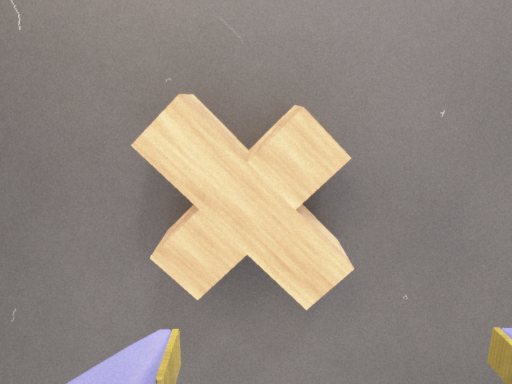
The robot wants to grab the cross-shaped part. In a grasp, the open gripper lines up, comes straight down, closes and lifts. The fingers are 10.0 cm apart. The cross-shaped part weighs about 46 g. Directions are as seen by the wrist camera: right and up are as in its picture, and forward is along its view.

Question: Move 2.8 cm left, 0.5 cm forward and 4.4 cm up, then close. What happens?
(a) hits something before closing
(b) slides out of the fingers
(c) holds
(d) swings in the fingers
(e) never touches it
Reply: c

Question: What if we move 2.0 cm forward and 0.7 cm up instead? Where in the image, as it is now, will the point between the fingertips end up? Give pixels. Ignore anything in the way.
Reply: (323, 304)

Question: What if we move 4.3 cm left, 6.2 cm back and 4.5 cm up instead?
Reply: (150, 219)

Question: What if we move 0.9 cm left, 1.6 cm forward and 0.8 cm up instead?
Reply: (300, 306)

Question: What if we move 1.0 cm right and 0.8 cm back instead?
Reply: (373, 355)

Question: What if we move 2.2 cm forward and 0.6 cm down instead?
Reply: (323, 338)
